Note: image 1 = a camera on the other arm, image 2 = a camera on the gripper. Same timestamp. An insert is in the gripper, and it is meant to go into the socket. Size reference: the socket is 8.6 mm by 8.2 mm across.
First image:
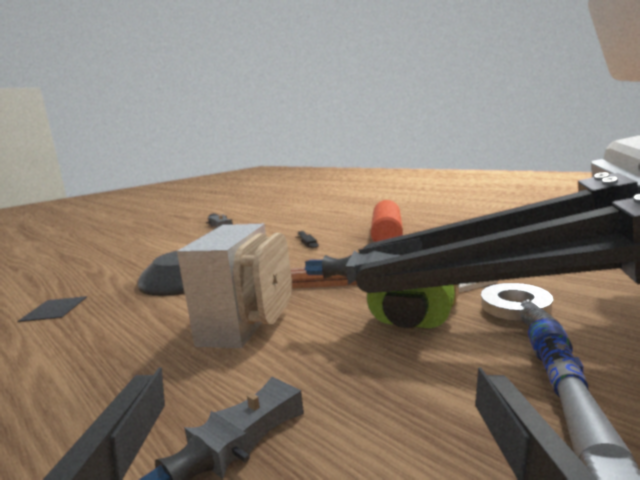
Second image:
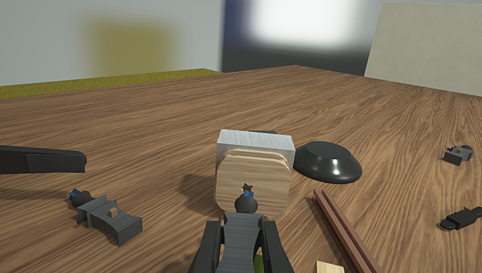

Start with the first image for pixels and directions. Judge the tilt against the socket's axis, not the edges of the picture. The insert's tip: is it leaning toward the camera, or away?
away

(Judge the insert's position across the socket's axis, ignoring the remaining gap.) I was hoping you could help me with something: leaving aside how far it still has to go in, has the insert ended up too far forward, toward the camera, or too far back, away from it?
forward

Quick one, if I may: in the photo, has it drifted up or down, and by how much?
Up, 7 mm
